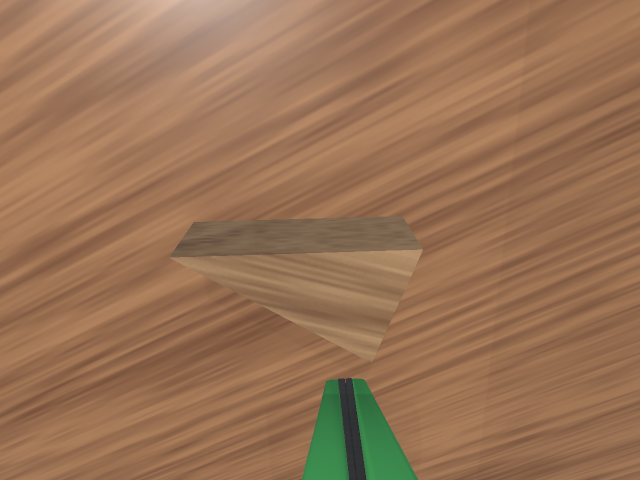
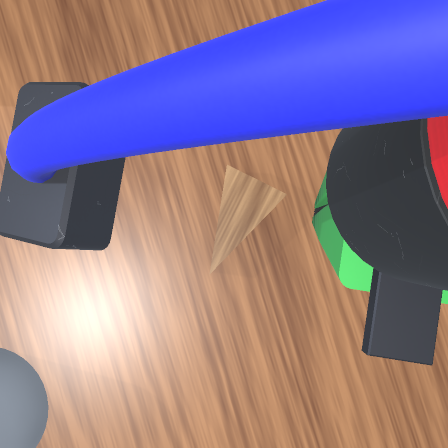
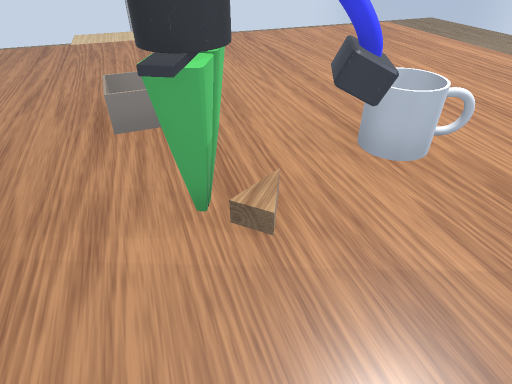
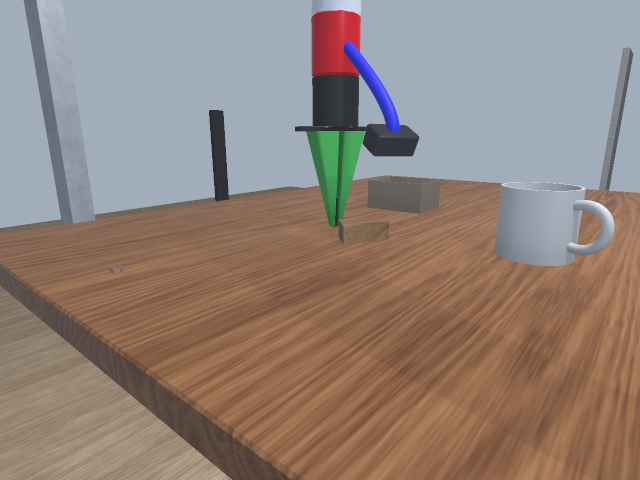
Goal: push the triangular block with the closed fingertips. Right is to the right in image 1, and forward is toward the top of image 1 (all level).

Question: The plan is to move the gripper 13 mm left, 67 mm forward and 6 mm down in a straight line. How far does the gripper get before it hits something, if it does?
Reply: About 18 mm
